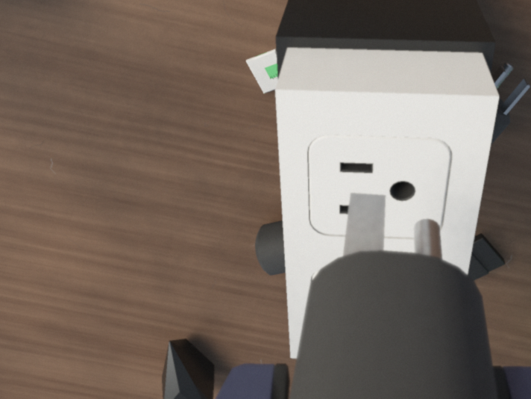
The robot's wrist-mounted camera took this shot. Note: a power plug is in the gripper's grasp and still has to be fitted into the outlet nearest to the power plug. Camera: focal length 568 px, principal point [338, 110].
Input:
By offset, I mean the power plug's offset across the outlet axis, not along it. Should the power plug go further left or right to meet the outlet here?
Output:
left

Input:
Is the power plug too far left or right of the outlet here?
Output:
right

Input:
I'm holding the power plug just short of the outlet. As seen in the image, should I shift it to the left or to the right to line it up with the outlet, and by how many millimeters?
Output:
To the left, 3.3 mm

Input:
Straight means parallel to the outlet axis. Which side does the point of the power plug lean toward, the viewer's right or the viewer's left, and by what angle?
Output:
The viewer's right, 2.8°

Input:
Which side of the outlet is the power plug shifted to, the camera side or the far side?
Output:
The camera side, 13.2 mm.

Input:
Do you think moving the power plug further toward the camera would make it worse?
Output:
Yes
